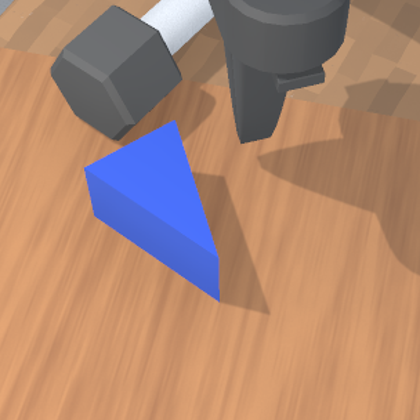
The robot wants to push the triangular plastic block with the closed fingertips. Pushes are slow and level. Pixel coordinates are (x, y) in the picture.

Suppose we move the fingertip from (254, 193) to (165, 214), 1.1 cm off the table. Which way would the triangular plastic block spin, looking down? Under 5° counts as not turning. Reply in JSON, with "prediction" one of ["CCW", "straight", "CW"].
{"prediction": "straight"}
